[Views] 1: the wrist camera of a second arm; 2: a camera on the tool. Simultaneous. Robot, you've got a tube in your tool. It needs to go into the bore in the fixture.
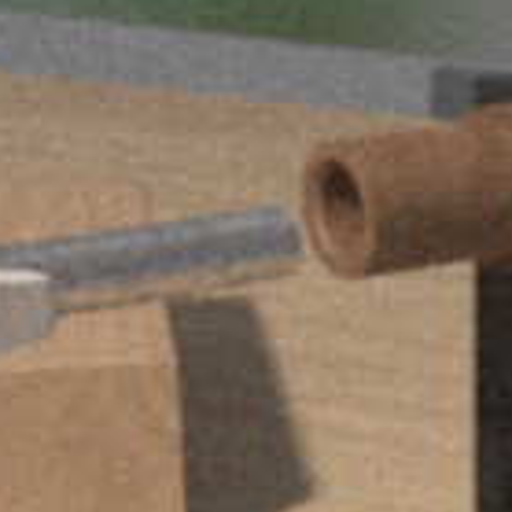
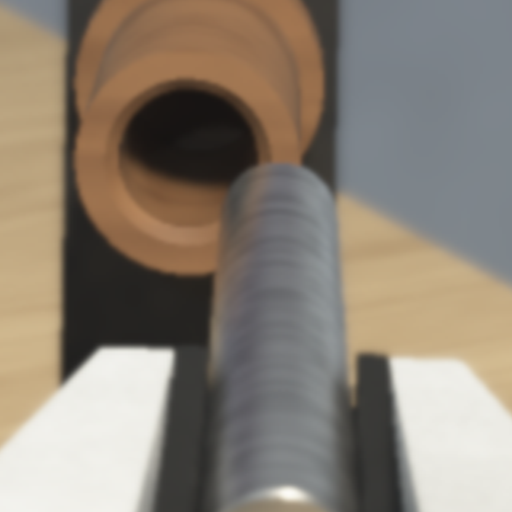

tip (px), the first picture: (284, 241)
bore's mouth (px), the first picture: (336, 210)
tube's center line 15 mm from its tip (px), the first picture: (160, 261)
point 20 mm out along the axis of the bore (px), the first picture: (180, 232)
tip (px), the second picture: (278, 221)
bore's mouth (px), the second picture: (187, 161)
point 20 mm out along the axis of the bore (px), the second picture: (174, 250)
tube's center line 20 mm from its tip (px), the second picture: (279, 328)
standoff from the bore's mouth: 0.0108 m
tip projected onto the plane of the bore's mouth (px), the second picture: (279, 174)
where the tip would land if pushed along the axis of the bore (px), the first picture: (367, 229)
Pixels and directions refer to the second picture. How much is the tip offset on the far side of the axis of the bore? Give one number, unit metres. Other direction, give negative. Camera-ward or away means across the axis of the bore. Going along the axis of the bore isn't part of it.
0.0003
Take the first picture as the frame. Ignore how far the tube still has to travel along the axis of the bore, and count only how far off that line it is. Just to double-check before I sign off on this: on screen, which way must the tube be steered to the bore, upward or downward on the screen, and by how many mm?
Upward, 2.7 mm
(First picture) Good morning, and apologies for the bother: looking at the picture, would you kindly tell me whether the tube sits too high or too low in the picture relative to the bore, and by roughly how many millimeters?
Too low, by 2.7 mm
